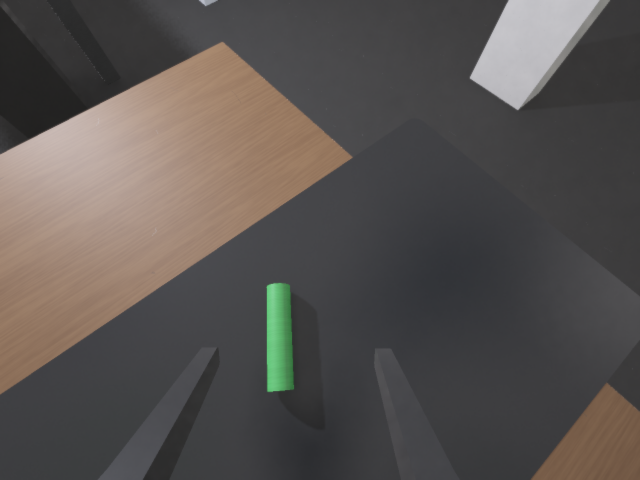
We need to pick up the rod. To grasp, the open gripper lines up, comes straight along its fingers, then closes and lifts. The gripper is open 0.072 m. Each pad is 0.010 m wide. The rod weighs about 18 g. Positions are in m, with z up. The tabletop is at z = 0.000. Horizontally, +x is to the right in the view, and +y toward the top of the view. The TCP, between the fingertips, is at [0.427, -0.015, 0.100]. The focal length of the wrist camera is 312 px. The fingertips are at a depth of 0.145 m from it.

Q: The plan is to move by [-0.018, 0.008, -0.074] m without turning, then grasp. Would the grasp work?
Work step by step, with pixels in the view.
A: Open fingertips: [225, 349] and [329, 350]
Their height above the table: 0.026 m
Way in: clear.
Between the pads: nothing. They close 0.006 m short of it.
Answer: No.

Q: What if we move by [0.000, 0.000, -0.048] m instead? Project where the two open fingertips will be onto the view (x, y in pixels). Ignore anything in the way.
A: [242, 360] and [361, 361]

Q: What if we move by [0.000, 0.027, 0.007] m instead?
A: [222, 294] and [372, 295]
